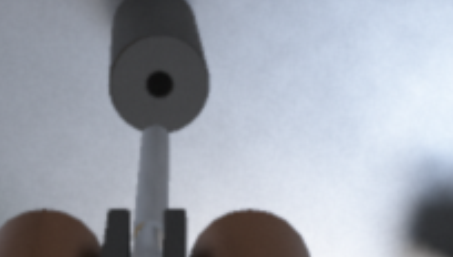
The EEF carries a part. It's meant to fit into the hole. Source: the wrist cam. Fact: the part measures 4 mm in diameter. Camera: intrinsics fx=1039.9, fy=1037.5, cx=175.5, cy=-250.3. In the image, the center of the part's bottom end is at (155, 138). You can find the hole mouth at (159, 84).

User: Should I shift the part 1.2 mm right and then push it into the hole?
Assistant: No. Tilt the part's rear end 3° right, pivoting on its leading end. Then make that move, and guide it straight in.
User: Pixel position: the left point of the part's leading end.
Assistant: (141, 139)
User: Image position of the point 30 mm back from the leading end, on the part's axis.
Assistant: (150, 241)
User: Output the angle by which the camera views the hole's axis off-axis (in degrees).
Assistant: 18°
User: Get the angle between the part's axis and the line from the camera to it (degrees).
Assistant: 21°
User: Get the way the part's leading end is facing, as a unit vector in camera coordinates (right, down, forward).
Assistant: [0.00, 0.00, 1.00]
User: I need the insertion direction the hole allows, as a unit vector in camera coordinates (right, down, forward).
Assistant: [-0.05, 0.00, 1.00]
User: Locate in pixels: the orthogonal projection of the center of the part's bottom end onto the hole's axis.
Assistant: (164, 135)
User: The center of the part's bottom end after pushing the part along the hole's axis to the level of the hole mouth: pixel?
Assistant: (151, 87)
